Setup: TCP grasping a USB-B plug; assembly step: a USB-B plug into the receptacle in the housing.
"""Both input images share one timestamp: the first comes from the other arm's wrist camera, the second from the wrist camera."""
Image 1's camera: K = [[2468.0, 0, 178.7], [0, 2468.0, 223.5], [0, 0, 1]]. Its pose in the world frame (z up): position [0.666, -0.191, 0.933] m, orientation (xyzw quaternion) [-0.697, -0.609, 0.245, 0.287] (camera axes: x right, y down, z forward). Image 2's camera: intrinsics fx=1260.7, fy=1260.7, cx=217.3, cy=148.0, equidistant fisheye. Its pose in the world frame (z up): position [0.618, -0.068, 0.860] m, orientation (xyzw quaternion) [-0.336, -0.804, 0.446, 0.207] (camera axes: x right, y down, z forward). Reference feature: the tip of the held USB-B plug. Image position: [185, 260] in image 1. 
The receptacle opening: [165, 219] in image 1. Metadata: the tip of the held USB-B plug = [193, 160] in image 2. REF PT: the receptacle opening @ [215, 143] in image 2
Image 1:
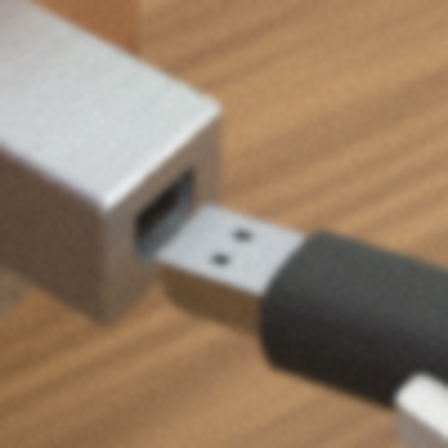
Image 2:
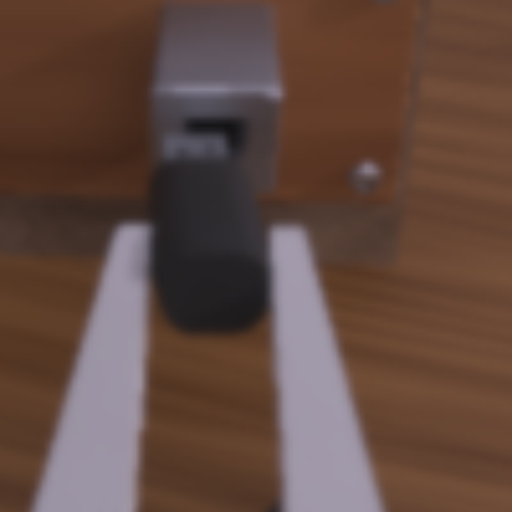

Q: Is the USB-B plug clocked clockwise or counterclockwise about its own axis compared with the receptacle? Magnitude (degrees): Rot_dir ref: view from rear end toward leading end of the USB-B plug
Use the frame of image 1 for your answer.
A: 1 deg counterclockwise
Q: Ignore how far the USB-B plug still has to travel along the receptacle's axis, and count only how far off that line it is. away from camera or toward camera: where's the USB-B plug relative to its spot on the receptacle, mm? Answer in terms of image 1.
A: toward camera, 1.7 mm
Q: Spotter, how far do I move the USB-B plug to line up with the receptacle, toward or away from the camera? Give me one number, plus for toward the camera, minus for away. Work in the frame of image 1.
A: -1.7 mm
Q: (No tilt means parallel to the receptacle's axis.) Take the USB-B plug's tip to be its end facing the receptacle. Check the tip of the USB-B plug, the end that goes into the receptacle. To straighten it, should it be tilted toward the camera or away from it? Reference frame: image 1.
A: Toward the camera
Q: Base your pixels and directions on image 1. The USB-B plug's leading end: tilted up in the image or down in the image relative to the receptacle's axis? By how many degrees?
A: 10 deg down
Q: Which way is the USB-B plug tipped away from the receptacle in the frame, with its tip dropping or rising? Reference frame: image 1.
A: dropping
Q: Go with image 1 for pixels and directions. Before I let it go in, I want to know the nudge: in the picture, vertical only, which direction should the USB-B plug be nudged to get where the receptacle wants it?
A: Up
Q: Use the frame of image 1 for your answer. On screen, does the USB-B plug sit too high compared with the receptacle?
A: No
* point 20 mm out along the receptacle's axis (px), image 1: [341, 321]
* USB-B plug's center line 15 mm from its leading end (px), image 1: [325, 307]
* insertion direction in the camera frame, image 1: [-0.78, -0.45, 0.43]
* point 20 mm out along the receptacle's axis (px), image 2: [214, 225]
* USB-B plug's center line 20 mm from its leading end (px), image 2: [203, 219]
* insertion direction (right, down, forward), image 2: [0.00, -0.52, 0.86]
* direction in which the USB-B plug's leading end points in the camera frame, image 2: [-0.08, -0.34, 0.94]
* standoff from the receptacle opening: 4.6 mm
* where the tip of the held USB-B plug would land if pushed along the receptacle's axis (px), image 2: [194, 143]
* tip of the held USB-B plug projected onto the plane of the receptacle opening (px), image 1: [145, 237]
